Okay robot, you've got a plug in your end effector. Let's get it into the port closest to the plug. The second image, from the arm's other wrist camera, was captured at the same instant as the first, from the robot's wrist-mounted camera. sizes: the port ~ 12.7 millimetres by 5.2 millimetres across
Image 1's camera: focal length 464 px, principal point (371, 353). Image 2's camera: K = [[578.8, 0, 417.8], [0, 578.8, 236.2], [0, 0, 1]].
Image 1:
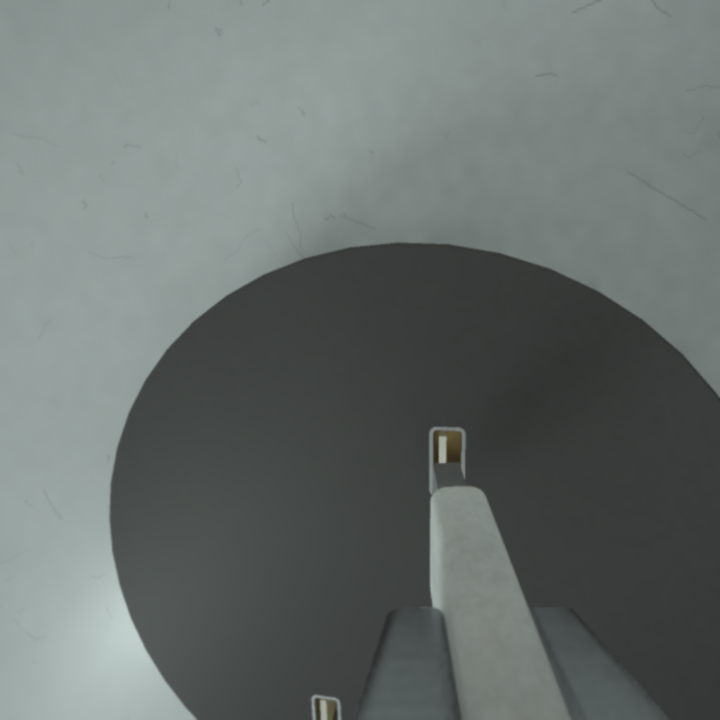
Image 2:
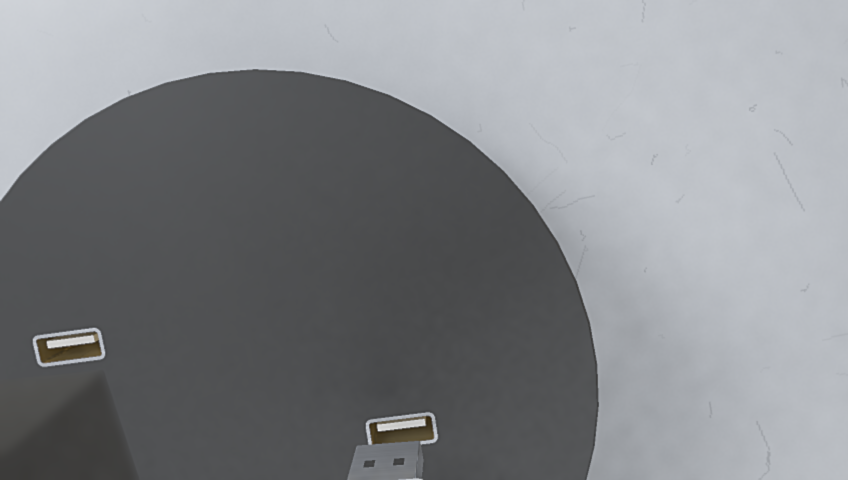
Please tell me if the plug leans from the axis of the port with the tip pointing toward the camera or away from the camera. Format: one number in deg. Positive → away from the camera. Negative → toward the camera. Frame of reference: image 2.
-10

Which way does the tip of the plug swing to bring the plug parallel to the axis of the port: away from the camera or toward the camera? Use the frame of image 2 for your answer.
Away

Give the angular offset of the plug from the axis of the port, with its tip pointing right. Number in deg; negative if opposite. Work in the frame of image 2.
2
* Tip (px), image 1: (445, 493)
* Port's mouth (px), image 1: (447, 462)
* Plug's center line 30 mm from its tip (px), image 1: (483, 654)
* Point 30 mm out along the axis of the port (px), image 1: (443, 567)
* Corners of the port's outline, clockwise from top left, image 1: (433, 429), (462, 430), (461, 495), (433, 493)
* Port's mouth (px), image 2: (401, 431)
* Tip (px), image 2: (390, 452)
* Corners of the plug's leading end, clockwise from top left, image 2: (356, 444), (420, 439), (423, 460), (360, 465)
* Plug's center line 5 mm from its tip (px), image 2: (386, 470)
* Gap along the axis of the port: 9 mm
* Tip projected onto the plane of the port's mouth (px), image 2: (393, 431)
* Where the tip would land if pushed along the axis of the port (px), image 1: (446, 471)
